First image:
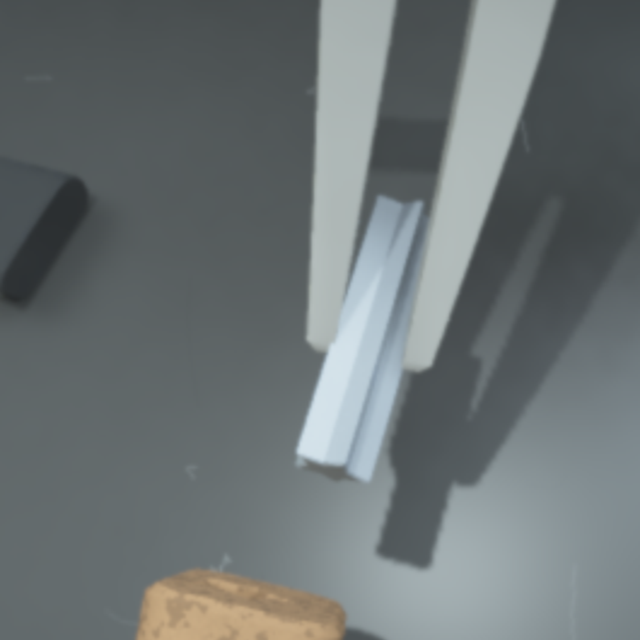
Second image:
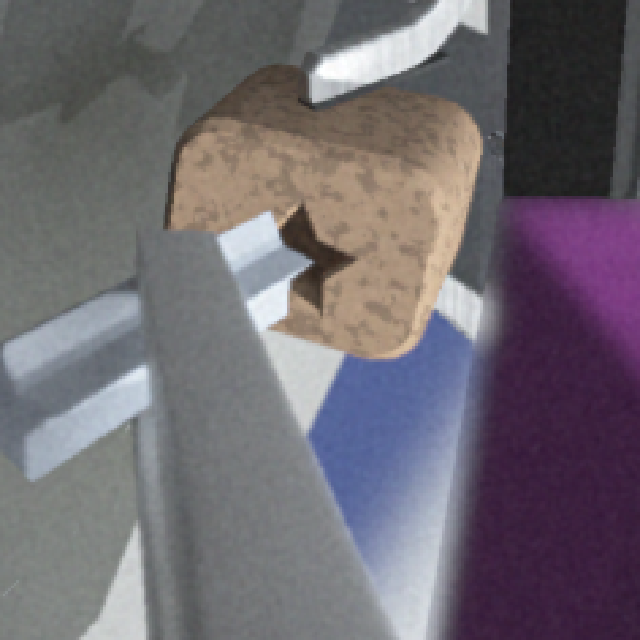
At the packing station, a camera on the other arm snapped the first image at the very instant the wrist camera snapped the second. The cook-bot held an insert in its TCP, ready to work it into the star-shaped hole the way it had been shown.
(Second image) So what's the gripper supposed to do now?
Tilt the insert's rear end 11° right and 5° down in the image, pivoting on its tip. Turn it 4° clockwise, as seen from its rear end. Move the insert 2.0 mm left and 9.3 mm down in the image. Then slide it straight in.
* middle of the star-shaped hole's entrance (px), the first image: [241, 589]
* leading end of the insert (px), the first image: [328, 471]
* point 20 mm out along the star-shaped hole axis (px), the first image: [268, 468]
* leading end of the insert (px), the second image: [264, 261]
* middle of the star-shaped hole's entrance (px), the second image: [291, 259]
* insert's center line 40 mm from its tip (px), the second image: [66, 375]
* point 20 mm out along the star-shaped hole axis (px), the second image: [247, 322]
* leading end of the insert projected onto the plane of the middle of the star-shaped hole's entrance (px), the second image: [311, 200]
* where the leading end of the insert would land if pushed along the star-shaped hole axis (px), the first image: [298, 604]

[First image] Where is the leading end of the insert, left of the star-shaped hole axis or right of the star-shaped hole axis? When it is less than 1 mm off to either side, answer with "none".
right

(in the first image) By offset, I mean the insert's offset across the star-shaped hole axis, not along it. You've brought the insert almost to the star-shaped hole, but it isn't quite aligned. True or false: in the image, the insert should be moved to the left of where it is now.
True

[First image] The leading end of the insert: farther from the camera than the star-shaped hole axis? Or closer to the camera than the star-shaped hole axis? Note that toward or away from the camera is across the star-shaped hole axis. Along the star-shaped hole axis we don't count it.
closer

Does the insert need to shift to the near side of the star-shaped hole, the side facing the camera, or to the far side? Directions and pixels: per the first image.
far
